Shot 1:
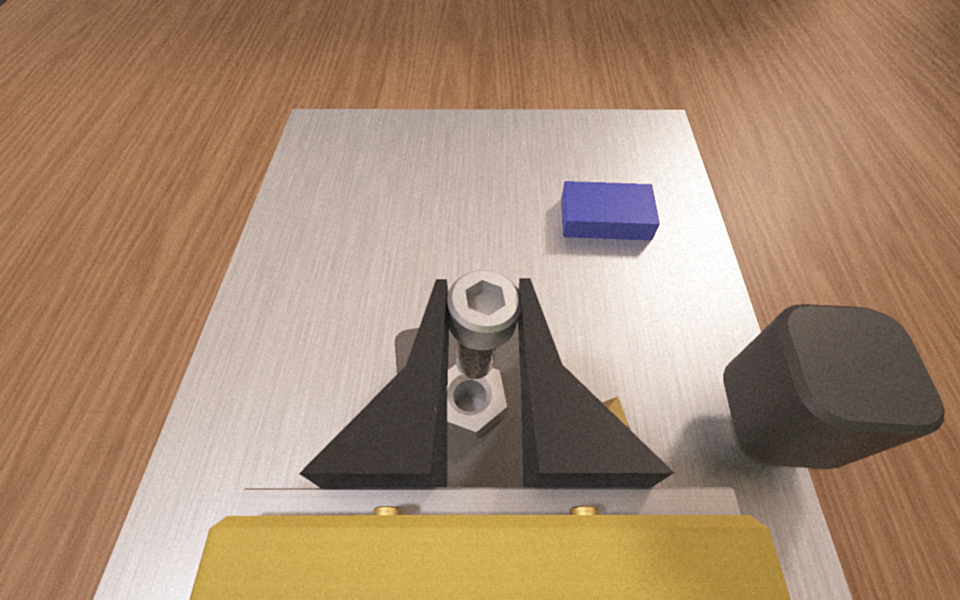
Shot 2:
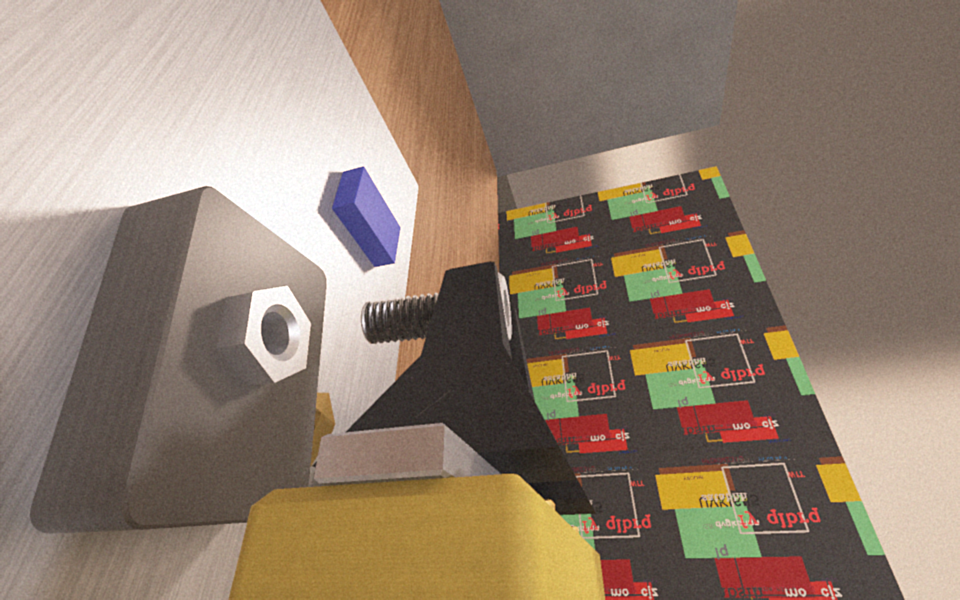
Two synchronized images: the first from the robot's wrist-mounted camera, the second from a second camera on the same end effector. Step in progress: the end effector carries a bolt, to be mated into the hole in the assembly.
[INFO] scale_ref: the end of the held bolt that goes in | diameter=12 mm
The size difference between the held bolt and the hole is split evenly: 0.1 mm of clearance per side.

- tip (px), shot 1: (474, 362)
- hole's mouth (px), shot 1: (469, 393)
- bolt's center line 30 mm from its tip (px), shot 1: (482, 312)
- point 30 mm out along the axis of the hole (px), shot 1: (466, 357)
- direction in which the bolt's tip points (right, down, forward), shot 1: [-0.07, 0.54, 0.84]
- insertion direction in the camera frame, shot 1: [0.02, 0.54, 0.84]
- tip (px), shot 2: (369, 322)
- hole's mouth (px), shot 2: (281, 332)
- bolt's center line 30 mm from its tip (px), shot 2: (478, 310)
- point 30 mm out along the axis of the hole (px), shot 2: (378, 316)
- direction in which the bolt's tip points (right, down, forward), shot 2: [-0.98, 0.11, 0.17]
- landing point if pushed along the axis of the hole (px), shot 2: (286, 336)
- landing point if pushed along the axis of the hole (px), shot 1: (476, 393)
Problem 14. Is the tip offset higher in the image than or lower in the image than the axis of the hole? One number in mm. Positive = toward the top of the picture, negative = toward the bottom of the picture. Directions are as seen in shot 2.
-1.3
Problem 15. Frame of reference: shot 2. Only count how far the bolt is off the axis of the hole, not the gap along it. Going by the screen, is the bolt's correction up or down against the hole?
The correction is up on the screen.
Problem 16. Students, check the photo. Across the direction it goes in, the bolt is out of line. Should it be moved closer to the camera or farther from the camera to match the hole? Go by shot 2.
Closer
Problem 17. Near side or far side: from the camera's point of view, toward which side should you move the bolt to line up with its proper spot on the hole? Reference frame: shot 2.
Near side
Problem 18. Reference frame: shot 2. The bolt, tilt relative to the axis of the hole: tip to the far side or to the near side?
near side
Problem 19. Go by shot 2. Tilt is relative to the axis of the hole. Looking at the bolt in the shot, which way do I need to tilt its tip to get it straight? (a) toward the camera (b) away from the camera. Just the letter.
b
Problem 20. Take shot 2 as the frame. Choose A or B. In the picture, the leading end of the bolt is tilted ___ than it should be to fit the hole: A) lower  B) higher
B
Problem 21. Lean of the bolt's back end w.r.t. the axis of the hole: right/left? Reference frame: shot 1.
right
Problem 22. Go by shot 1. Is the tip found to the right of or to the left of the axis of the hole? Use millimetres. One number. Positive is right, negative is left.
+2.3
